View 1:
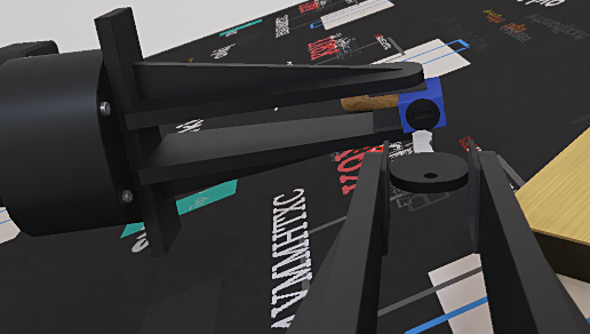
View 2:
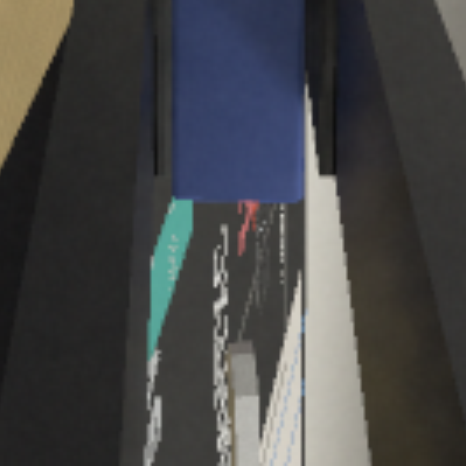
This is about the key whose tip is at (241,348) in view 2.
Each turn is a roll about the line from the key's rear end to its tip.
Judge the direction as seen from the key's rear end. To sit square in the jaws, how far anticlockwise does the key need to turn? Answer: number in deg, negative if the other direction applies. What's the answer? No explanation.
0
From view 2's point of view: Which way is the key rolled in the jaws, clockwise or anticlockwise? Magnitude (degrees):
0°
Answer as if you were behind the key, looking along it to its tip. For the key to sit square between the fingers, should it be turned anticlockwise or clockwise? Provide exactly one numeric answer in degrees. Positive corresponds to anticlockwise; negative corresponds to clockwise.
0
